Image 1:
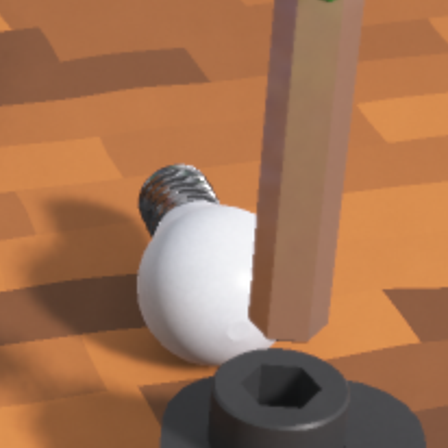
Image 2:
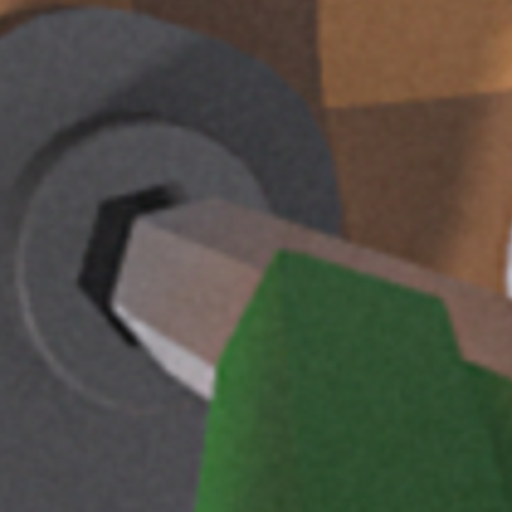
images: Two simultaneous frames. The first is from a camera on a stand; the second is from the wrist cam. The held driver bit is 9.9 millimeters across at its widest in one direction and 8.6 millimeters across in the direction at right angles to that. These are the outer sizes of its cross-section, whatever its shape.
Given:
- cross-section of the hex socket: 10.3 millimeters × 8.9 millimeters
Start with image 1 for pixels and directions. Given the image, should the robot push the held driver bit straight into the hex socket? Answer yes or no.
Yes. It's lined up and straight, so slide it straight in.
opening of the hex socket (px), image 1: (281, 386)
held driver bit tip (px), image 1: (287, 324)
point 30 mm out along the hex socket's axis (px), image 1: (302, 178)
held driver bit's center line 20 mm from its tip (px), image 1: (301, 183)
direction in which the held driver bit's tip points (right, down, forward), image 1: [-0.01, 0.81, 0.59]
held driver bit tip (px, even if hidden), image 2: (188, 281)
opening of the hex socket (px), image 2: (153, 263)
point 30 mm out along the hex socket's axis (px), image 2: (286, 331)
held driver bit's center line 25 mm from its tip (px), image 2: (311, 342)
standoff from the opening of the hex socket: 9 mm
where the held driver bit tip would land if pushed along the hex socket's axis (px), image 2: (153, 263)
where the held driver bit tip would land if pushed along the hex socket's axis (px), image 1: (281, 386)
